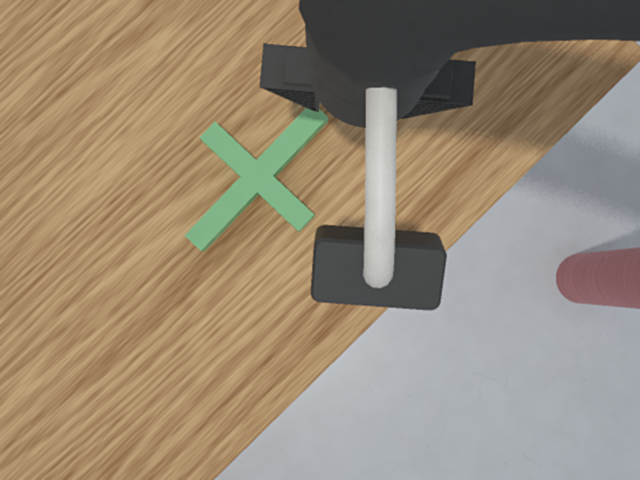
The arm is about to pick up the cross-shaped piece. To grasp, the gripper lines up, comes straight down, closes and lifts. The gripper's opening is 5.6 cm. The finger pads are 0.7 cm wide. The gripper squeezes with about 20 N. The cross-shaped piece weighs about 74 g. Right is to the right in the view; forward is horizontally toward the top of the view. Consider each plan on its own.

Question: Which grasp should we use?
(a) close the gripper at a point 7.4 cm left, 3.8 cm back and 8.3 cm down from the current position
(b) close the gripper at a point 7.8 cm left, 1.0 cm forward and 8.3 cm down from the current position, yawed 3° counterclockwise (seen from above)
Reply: (a)

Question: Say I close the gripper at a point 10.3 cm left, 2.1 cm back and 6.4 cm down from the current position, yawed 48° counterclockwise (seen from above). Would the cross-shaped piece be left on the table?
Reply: Yes

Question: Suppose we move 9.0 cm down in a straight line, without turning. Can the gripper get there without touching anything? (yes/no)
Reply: no
